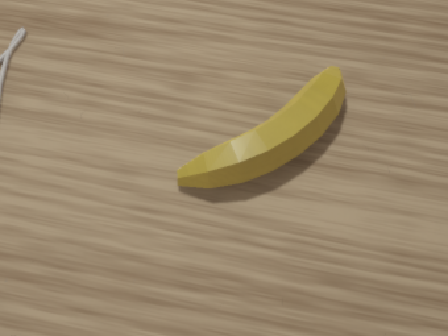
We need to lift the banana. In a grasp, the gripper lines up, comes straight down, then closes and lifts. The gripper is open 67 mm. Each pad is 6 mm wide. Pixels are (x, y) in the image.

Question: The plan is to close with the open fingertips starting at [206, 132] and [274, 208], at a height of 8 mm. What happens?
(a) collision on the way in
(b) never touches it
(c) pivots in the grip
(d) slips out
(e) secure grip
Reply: e
